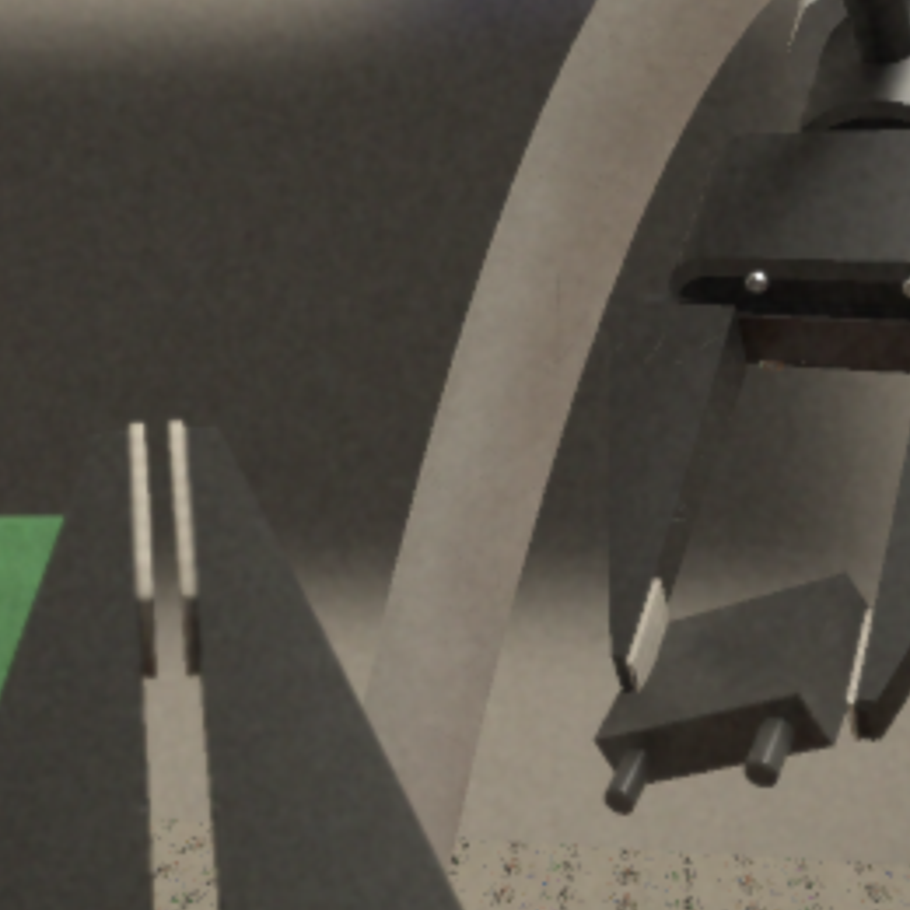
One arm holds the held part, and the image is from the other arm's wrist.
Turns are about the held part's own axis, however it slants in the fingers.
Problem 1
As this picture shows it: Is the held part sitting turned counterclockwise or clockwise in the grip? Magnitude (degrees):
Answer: counterclockwise, 28 degrees
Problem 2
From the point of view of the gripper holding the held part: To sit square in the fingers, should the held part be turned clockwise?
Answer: no
